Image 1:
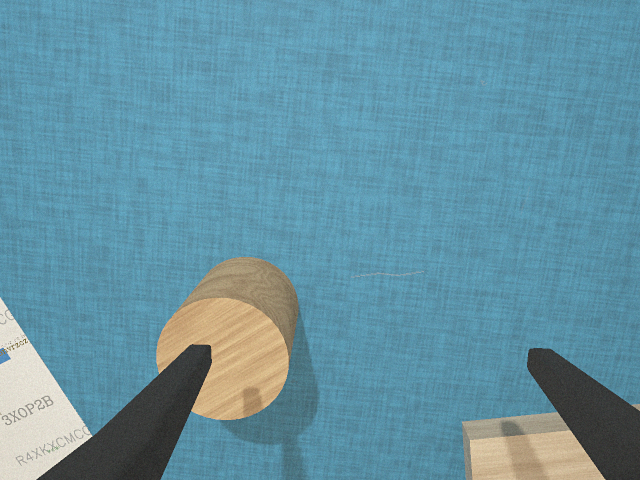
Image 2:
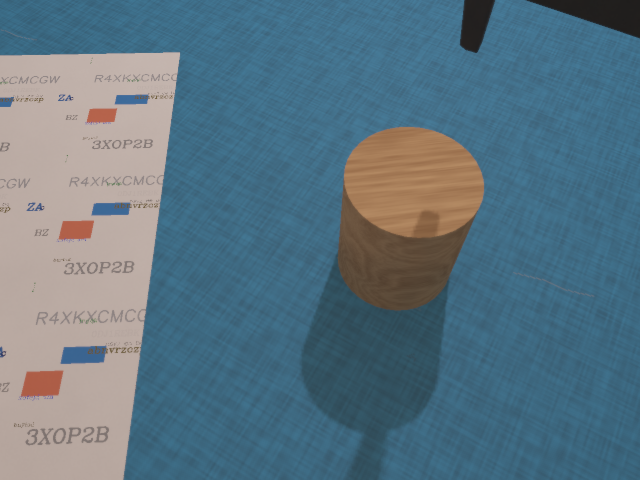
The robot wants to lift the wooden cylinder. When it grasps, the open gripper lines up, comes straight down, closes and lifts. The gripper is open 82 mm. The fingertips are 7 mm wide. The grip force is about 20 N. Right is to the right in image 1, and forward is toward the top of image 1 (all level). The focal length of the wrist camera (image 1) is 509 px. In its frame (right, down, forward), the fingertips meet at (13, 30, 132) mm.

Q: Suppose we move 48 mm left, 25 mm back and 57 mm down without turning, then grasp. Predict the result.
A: It's held firmly, and lifts cleanly.

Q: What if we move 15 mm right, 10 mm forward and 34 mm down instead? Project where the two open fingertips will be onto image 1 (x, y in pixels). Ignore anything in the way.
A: (281, 280) and (538, 282)

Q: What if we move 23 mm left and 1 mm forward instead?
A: (125, 351) and (439, 355)

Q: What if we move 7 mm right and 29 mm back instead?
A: (243, 452) and (545, 457)

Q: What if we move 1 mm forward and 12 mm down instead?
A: (221, 333) and (511, 336)

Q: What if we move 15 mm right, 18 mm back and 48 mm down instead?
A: (284, 341) and (513, 344)

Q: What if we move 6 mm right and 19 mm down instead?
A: (247, 325) and (524, 328)

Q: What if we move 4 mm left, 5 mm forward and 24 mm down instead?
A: (216, 302) and (486, 305)

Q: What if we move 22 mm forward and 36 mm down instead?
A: (233, 242) and (491, 244)
